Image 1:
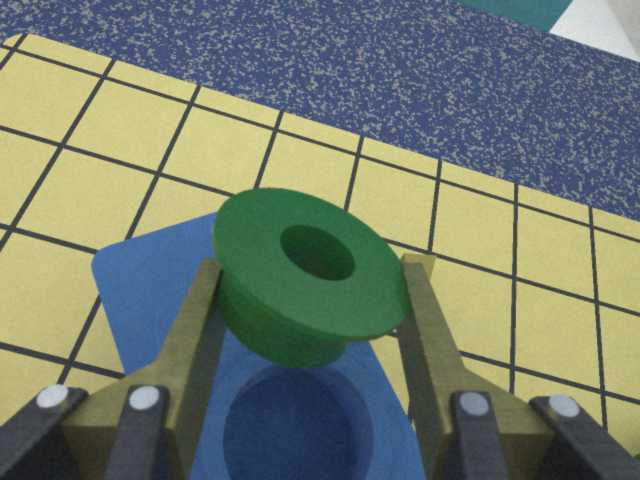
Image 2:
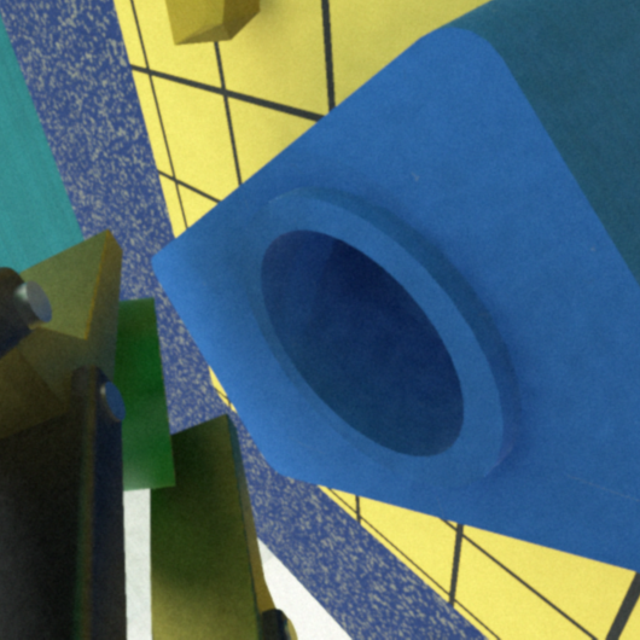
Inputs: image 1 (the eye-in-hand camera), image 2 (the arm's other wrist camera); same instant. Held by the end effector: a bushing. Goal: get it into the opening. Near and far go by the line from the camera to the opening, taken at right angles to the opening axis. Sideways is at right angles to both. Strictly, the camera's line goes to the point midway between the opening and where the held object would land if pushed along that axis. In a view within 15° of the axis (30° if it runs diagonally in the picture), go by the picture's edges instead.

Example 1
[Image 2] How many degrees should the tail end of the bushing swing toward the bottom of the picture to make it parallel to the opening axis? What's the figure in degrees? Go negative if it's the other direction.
27.2
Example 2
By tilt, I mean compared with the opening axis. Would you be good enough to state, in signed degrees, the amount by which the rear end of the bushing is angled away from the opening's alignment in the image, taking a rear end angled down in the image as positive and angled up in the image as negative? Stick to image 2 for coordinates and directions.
-27.2°
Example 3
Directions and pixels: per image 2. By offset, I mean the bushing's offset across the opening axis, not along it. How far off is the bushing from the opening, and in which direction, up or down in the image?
12 mm up
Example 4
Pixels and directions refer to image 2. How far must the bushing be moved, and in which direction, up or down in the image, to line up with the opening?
12 mm down
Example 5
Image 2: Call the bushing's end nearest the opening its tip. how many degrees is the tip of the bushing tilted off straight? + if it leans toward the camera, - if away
+13.2°
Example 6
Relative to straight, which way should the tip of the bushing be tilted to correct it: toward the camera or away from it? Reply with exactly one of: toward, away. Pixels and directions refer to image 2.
away
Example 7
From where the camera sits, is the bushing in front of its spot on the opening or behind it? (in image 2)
behind
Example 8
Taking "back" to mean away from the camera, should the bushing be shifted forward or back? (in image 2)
forward
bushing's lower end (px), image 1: (287, 308)
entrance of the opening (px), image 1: (300, 435)
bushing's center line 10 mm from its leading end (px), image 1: (302, 281)
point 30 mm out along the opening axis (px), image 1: (322, 428)
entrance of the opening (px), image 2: (347, 345)
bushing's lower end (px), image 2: (164, 389)
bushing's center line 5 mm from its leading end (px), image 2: (139, 391)
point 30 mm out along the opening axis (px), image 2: (200, 449)
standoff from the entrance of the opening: 23 mm
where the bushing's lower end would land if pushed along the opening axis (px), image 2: (252, 331)
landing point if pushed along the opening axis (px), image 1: (277, 330)
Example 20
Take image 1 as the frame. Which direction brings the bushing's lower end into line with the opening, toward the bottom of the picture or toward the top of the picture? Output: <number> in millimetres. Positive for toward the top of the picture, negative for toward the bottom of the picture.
-29
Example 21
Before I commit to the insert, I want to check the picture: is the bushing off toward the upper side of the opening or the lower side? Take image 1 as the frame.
It's off toward the upper side in the picture.
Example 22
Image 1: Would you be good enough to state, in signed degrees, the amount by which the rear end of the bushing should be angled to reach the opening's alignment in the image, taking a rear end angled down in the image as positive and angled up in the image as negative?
+26.0°
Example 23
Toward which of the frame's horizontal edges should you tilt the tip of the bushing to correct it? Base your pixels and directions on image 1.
Toward the top edge
